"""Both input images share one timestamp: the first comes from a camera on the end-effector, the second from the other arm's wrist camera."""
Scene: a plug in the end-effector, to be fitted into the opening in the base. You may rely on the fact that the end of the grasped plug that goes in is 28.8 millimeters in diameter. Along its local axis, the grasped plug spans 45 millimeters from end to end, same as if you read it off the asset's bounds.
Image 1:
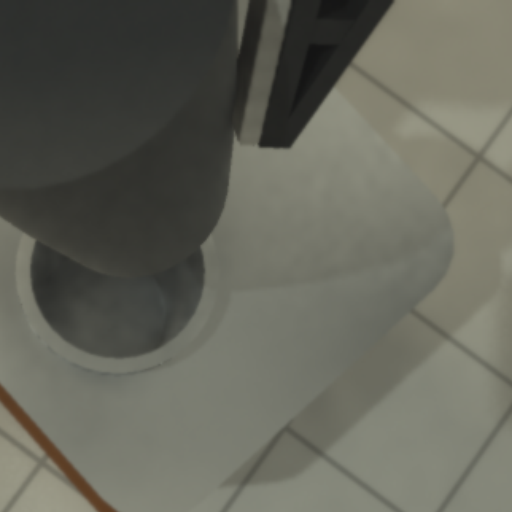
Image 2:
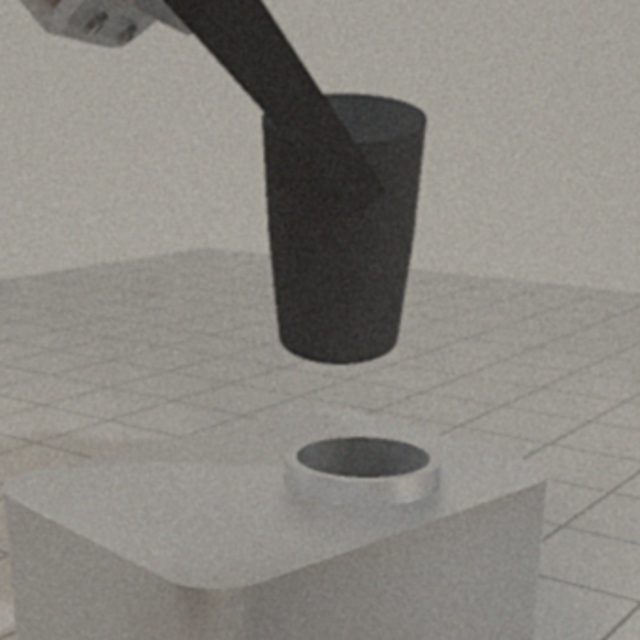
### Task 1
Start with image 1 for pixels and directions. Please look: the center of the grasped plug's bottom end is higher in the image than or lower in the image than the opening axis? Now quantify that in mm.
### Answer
higher, 6 mm
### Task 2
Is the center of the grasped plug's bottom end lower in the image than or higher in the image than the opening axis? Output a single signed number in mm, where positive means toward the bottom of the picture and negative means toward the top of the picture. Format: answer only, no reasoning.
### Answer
-6
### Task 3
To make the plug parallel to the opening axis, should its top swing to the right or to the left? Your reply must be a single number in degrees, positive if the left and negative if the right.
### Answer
-15.8
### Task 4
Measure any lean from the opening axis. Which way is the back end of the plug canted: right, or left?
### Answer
It's canted left.
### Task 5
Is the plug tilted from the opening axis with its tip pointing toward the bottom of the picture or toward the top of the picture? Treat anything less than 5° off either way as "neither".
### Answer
neither
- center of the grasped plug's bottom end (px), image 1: (133, 184)
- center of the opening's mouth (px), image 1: (117, 271)
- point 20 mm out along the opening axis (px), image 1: (129, 240)
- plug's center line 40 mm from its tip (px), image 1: (49, 26)
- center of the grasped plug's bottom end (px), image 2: (338, 336)
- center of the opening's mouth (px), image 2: (362, 456)
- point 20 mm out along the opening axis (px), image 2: (365, 366)
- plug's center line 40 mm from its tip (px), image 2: (343, 143)
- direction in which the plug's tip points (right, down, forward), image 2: [0.01, 0.80, 0.60]
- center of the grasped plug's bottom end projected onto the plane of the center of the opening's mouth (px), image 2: (335, 456)
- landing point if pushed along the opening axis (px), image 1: (116, 236)
